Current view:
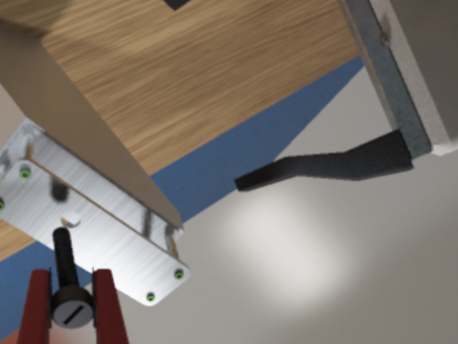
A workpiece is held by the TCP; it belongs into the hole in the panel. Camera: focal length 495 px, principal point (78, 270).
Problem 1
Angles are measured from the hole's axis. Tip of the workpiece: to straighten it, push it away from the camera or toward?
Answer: Toward

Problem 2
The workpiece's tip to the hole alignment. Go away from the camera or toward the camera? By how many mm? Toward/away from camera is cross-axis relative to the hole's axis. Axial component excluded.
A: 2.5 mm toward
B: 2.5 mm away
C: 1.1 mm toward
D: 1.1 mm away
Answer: C

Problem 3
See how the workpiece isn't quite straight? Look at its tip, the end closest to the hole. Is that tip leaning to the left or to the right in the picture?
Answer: Left

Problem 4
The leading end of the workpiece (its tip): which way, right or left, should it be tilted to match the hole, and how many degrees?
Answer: Right, 5°
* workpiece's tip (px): (61, 233)
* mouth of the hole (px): (70, 220)
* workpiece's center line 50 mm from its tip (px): (73, 314)
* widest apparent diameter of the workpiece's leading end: 18 px
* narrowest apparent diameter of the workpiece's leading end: 15 px
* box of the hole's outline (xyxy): [60, 211, 81, 228]
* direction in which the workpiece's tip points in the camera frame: [-0.11, -0.62, 0.78]
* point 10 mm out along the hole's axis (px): (71, 233)

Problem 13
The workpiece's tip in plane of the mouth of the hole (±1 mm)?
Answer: no
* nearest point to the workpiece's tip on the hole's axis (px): (70, 231)
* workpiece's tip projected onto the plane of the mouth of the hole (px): (61, 222)
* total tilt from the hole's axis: 6°
